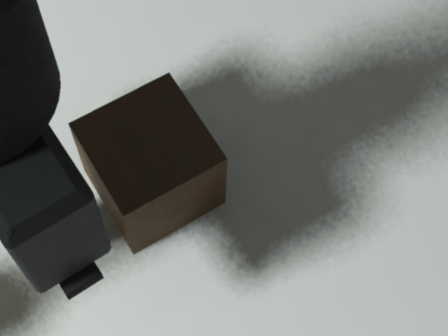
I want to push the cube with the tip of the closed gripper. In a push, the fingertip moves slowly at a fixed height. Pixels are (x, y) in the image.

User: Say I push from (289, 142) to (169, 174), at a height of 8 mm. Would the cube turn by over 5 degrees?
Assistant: No
